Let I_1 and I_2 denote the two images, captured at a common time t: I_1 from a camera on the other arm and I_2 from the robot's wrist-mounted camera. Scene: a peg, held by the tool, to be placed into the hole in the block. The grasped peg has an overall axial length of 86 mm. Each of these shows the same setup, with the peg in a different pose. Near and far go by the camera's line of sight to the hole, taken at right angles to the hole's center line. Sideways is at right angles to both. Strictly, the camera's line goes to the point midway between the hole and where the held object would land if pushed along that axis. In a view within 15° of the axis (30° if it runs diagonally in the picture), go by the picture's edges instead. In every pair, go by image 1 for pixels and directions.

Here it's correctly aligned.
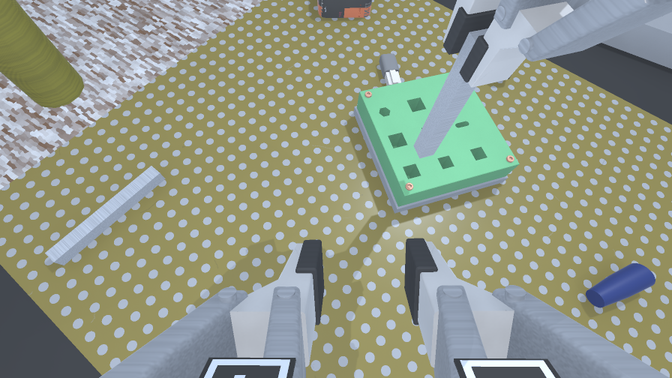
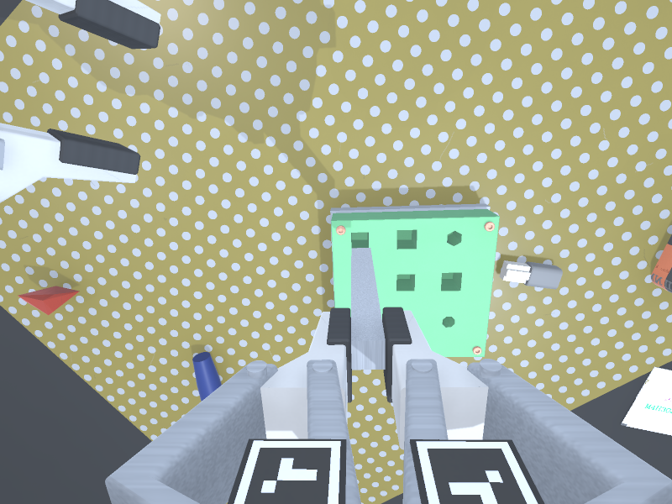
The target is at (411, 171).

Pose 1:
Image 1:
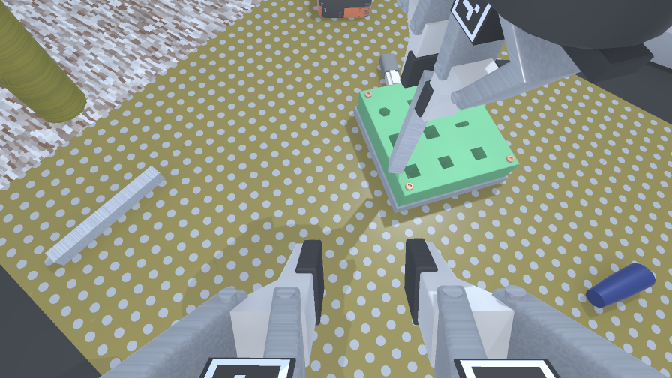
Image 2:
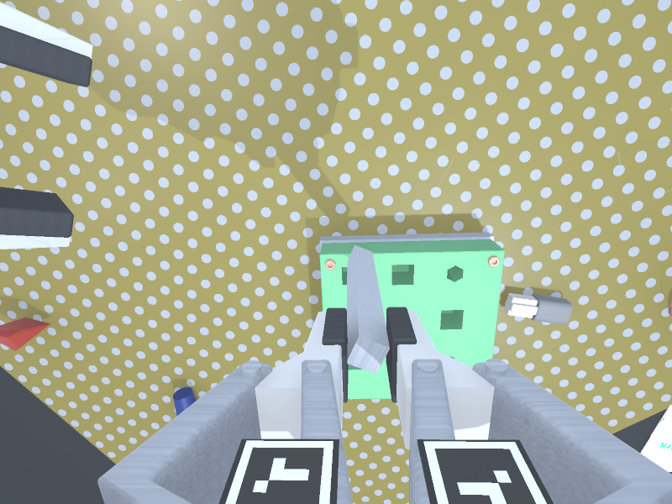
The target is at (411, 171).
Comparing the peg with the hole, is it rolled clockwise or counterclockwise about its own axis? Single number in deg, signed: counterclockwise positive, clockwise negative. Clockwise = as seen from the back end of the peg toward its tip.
-23.6
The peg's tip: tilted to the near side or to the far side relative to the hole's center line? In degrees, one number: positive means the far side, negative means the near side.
-0.4
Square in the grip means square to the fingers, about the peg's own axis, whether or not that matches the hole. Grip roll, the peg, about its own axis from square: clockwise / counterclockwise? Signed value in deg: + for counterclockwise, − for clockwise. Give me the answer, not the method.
-23.6
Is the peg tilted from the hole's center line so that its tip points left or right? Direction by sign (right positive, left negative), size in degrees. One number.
0.2
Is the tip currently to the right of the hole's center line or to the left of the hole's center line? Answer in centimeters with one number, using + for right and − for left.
-1.17
